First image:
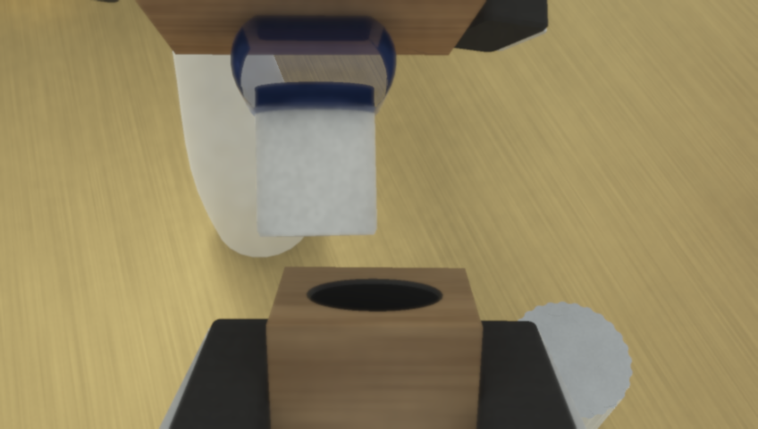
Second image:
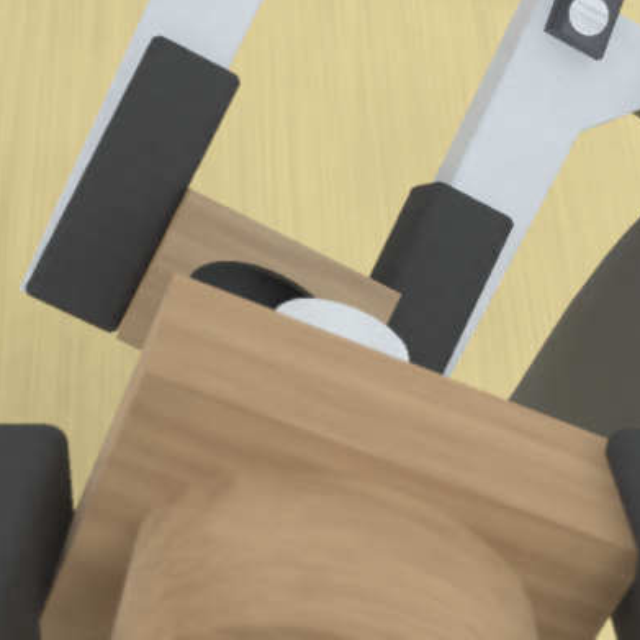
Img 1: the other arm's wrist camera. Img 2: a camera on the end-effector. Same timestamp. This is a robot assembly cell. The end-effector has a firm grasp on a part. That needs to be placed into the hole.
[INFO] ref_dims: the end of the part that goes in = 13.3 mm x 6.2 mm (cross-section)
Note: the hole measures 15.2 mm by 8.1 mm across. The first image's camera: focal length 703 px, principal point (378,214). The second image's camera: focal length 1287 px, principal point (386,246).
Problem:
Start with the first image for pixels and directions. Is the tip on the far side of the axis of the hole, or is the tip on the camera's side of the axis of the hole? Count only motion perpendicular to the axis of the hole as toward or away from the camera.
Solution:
camera's side
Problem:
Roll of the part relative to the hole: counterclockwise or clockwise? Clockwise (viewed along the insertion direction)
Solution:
counterclockwise
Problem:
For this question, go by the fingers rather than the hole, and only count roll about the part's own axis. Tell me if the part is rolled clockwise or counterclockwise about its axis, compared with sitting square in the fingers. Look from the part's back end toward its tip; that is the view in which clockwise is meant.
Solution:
clockwise
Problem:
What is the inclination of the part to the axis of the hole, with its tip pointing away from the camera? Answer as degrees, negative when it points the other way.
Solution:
-21
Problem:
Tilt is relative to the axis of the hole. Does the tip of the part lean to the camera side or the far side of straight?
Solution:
It leans to the camera side, by 21°.
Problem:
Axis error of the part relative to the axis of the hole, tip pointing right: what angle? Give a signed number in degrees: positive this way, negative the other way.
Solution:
+1
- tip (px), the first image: (317,235)
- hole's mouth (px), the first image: (374,294)
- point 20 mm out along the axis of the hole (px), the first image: (376,127)
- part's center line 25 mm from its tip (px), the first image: (313,14)
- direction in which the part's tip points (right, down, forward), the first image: [0.02, 1.00, -0.04]
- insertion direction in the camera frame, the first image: [-0.01, 0.95, 0.33]
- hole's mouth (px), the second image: (261,316)
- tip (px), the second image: (341,334)
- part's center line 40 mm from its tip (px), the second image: (338,618)
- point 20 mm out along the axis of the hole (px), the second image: (280,343)
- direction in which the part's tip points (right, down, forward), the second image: [-0.03, -0.39, 0.92]
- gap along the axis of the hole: 8.2 mm
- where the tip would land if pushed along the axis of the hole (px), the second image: (329,323)
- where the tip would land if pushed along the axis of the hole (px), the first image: (318,302)
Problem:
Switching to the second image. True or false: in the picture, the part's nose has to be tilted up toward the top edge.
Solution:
False
